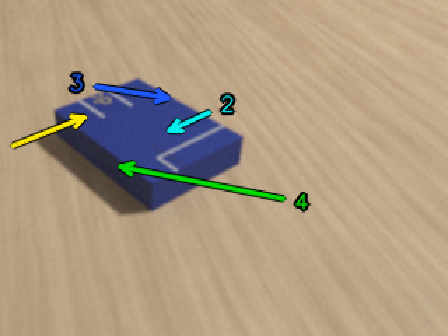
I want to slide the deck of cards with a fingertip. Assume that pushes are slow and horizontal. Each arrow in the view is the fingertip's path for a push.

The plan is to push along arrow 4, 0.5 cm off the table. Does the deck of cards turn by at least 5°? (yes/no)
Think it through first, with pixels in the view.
The push goes from (283, 198) to (121, 166).
In the view, it goes mostly left.
The center of mass is at (143, 135). Projected to the push's height, it's at (143, 141).
The push's line passes below the center of mass.
Pushing left, below the center of mass, turns it clockwise.
Answer: yes
